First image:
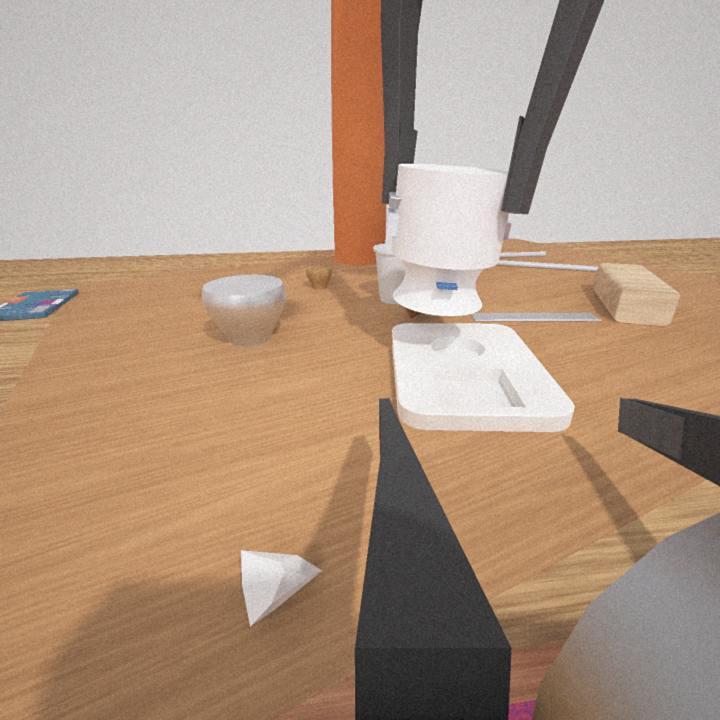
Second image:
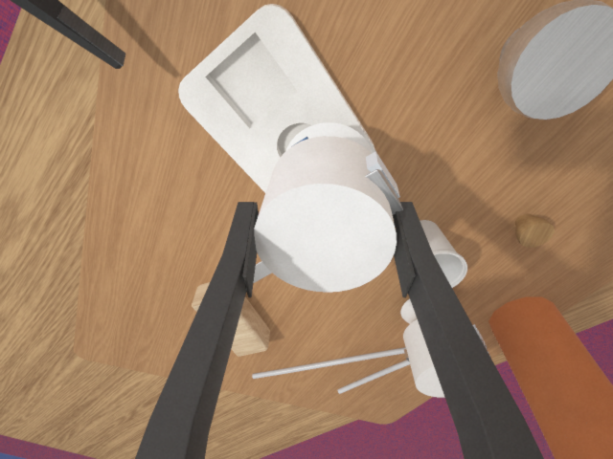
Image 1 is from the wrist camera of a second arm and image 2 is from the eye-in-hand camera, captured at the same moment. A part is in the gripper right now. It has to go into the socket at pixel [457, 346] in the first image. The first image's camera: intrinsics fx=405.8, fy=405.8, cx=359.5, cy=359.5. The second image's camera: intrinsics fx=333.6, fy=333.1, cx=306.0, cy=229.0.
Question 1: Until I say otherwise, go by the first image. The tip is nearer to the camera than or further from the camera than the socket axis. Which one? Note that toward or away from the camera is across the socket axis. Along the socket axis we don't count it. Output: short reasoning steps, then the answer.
The first image: tip at [435, 310], socket at [457, 346]
The second image: tip at [328, 160], socket at [301, 147]
Let g be the gap along the axis, d the offset away from the first image's camera, and s the offset to the right in the first image
s ≈ -14.8 mm
In the first image it looks 19.9 mm out along the axis: 0.92 g + 0.4 d + 0.01 s = 19.9
In the second image it looks 7.2 mm out along the axis: 0.42 g + 0.81 d + 0.42 s = 7.2
Solving: g = 18.8 mm, d = 6.8 mm
Final answer: further
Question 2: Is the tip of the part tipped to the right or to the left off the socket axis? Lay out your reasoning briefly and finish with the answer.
Tip at [435, 310]
50 mm back along its center line: [448, 221]
If it were straight, that would be at [442, 220]
The difference has a component of 6.9 px to the right
At about 1.92 px/mm, that's 6.9 / 1.92 = 3.6 mm
Its back end leans asin(3.6 / 50) = 4° that way, so its tip points to the left
Final answer: left
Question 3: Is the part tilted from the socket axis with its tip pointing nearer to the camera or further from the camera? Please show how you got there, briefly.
If it were straight, the part would be seen about 71° from end-on
It's seen about 69° from end-on
Its back end leans 71 - 69 = 2° nearer to the camera, so its tip points further from the camera
Final answer: further
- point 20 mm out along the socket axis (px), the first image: [461, 314]
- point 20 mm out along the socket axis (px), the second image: [301, 161]
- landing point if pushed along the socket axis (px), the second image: [327, 146]
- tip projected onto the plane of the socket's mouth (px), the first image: [432, 340]
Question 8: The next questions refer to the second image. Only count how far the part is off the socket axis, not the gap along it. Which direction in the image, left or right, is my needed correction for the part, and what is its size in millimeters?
Left, 16.3 mm
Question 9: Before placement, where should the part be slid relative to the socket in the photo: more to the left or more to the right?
It should be slid more to the left.
